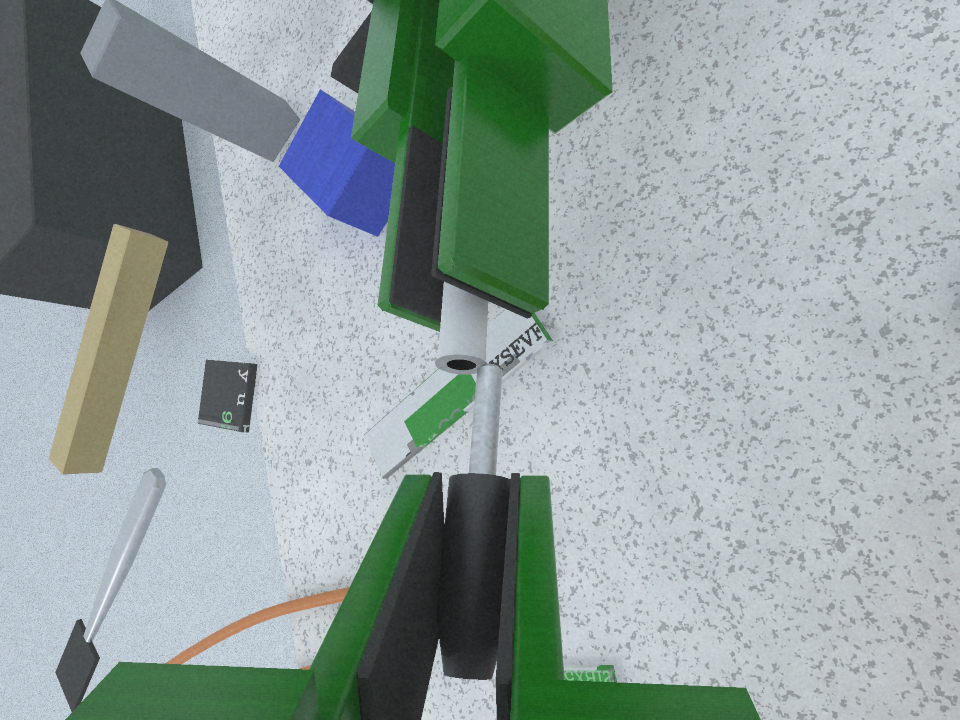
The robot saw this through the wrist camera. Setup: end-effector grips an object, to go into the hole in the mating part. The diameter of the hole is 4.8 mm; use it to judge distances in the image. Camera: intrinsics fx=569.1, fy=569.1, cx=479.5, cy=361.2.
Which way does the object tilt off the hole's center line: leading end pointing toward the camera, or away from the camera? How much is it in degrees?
Away, 2°
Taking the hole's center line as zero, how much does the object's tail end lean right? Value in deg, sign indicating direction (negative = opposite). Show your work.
Leading end at (490, 367)
30 mm back along its center line: (475, 568)
If it were straight, that would be at (481, 569)
The difference has a component of 6.4 px left
At about 7.28 px/mm, that's 6.4 / 7.28 = 0.9 mm
Its tail end leans asin(0.9 / 30) = 2° that way, so its leading end points right
So: -2
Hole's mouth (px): (461, 364)
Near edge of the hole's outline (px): (461, 359)
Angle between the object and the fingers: 52°
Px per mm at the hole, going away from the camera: 2.3
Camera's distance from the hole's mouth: 9.1 cm
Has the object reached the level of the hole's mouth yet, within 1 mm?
Yes
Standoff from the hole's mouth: 0.6 mm
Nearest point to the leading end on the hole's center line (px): (461, 368)
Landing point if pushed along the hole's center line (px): (490, 363)
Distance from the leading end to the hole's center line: 4.7 mm
